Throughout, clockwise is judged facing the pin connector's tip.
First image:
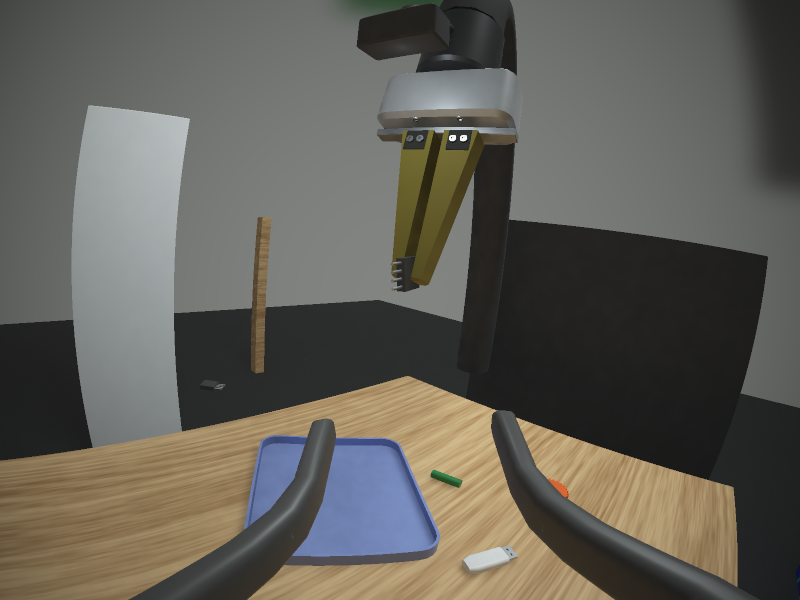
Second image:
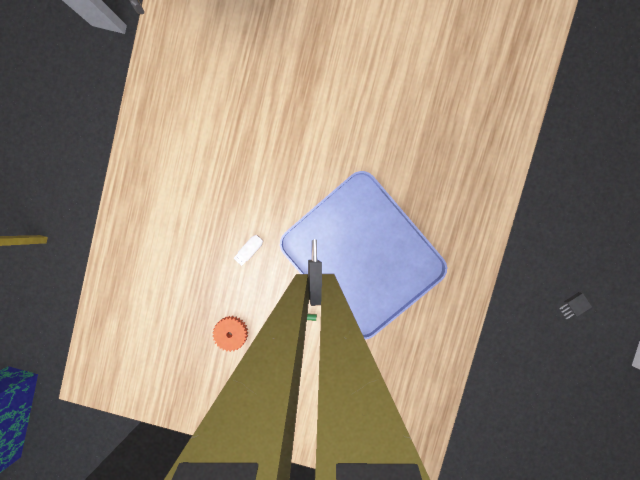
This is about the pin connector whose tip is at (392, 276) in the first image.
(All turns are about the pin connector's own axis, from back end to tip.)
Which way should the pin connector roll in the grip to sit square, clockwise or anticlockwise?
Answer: clockwise
